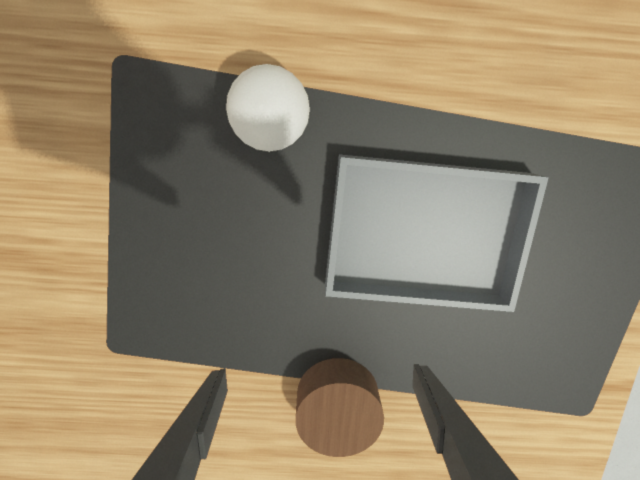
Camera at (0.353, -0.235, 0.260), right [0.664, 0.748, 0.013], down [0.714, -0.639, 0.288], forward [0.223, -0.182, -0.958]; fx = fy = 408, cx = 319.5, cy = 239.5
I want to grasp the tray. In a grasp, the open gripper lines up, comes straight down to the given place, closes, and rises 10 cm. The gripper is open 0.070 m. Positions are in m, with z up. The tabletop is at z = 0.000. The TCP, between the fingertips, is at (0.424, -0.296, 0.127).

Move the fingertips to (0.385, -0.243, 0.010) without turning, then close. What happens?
A finger hits the tray on the way in.
